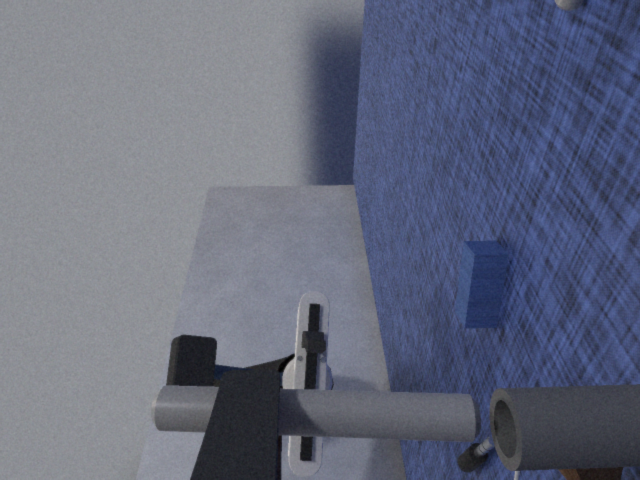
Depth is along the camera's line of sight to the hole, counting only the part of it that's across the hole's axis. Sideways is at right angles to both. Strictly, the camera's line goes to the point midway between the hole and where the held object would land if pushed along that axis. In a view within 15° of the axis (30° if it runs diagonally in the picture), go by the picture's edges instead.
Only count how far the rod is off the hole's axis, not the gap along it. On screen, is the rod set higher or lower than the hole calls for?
higher
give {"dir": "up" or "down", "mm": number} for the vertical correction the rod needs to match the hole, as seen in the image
{"dir": "down", "mm": 2.6}
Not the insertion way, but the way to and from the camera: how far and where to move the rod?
3.4 mm closer to the camera
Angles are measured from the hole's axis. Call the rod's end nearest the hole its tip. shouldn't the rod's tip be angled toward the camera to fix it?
no
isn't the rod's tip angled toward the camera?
yes
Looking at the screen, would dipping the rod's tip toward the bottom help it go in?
No
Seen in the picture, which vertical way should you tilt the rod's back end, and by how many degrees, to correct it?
Down, 4°
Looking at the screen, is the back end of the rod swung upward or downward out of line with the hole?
upward
